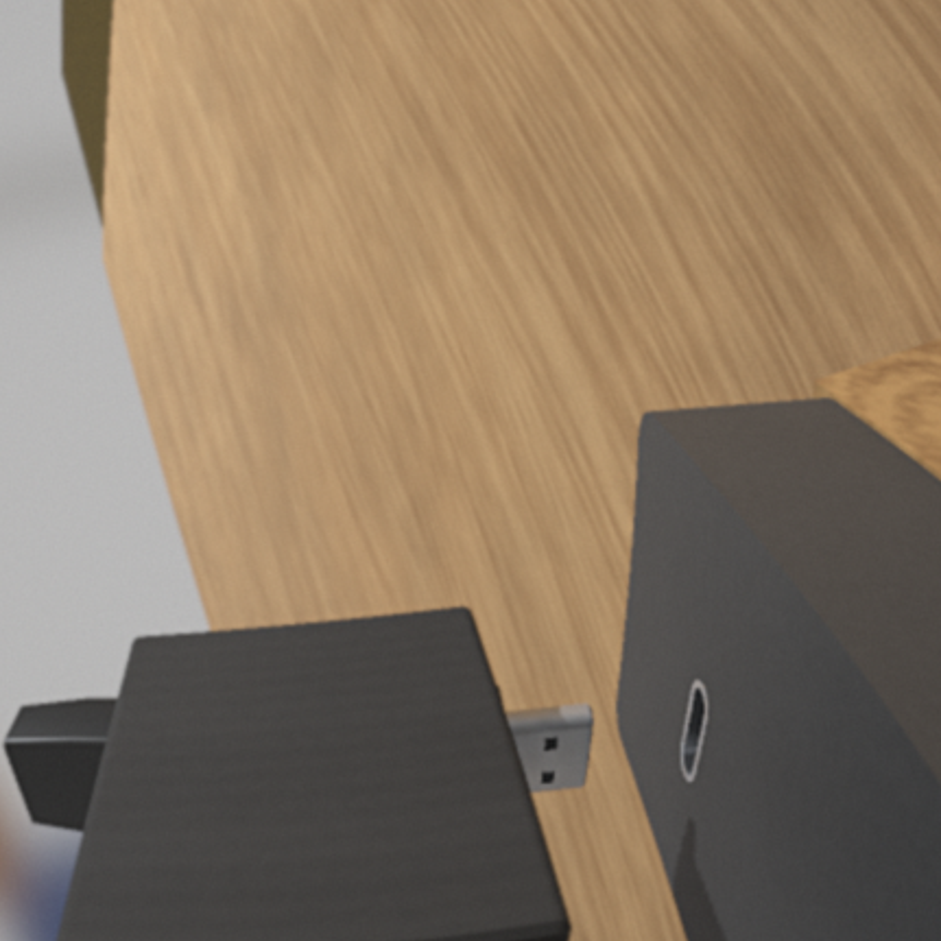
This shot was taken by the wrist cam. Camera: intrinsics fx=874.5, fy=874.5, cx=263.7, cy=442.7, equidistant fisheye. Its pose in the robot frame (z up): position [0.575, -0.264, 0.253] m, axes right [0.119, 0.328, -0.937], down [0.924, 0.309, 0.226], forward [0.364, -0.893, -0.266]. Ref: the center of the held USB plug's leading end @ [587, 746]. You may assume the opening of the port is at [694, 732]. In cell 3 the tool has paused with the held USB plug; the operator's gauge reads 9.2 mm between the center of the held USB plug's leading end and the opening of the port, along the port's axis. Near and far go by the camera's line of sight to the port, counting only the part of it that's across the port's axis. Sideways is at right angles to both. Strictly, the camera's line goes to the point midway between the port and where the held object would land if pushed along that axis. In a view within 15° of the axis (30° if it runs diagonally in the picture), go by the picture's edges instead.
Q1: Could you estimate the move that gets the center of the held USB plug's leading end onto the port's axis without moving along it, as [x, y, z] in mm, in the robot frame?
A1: [0.0, 0.0, 0.0]

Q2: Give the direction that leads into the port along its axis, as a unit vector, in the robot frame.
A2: [0.00, 0.42, -0.91]

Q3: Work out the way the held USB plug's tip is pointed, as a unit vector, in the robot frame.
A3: [0.00, 0.42, -0.91]

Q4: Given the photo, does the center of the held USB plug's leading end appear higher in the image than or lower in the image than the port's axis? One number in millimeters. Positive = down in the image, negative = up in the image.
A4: 0
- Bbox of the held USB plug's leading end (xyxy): [580, 703, 594, 786]
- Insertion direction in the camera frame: [0.99, -0.08, -0.13]
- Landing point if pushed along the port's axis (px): [694, 732]
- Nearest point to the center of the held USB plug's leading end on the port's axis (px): [587, 746]
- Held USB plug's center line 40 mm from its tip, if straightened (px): [96, 769]
